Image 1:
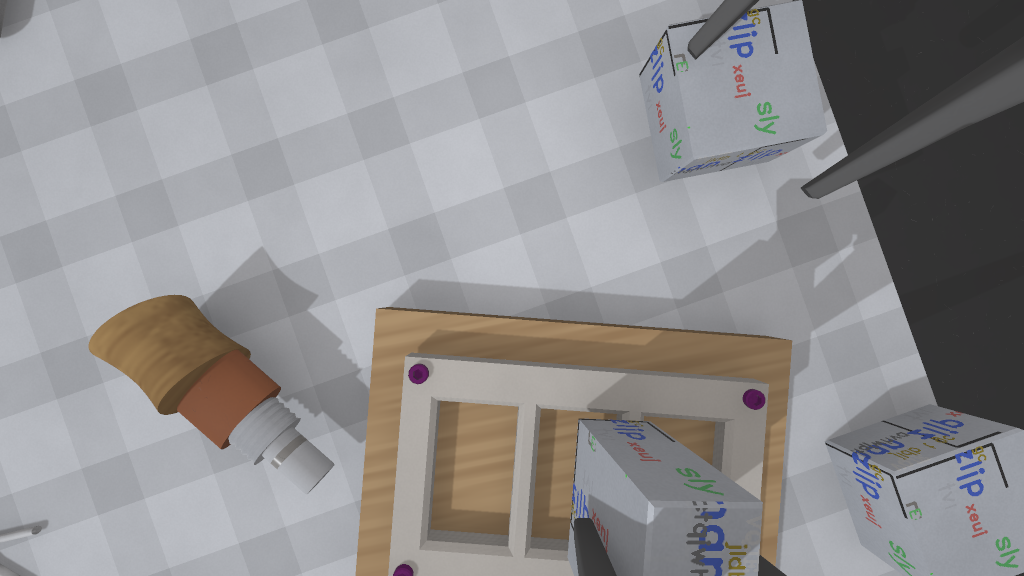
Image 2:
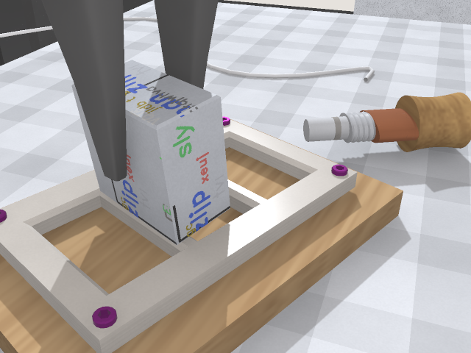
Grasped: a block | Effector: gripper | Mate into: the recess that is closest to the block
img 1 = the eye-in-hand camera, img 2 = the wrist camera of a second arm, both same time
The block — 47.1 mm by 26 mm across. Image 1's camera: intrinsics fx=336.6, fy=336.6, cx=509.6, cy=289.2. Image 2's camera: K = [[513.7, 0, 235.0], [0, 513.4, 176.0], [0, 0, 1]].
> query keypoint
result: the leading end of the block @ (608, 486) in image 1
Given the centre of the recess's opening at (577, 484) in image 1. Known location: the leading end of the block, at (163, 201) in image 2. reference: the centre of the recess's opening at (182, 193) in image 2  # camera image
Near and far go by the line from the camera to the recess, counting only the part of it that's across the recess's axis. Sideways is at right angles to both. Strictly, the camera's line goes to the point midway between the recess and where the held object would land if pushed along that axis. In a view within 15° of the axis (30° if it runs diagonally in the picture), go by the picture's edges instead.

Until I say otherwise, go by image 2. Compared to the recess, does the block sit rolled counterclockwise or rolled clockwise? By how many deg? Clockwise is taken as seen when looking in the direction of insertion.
0.4° clockwise
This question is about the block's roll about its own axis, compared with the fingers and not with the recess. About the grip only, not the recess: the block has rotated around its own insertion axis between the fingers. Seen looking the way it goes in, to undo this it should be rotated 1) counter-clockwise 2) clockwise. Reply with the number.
1
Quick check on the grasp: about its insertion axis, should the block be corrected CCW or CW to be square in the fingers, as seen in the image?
CCW
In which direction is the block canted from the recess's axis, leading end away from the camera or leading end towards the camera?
away
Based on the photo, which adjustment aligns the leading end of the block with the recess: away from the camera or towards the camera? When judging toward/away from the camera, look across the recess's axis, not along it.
away
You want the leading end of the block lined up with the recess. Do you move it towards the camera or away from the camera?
away
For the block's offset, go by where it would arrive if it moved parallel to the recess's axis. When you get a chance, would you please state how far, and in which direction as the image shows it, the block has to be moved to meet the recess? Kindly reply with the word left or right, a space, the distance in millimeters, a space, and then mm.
right 8 mm
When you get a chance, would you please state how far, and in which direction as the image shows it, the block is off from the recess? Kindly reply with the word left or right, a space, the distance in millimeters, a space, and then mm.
left 8 mm
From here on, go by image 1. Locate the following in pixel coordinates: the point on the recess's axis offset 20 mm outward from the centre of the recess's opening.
(591, 523)
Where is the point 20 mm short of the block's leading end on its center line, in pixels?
(636, 526)
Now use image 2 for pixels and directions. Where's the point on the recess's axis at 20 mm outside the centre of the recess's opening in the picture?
(179, 149)
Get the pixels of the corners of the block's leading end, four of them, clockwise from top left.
(103, 192), (152, 165), (227, 210), (177, 244)
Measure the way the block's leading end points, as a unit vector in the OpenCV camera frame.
[0.06, 0.81, 0.59]
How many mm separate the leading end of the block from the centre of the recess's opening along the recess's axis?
2 mm
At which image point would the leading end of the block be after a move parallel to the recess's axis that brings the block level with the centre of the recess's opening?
(163, 205)
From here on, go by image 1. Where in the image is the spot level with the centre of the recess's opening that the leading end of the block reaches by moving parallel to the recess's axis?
(606, 483)
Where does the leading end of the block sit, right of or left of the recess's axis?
right
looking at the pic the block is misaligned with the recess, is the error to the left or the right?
to the right
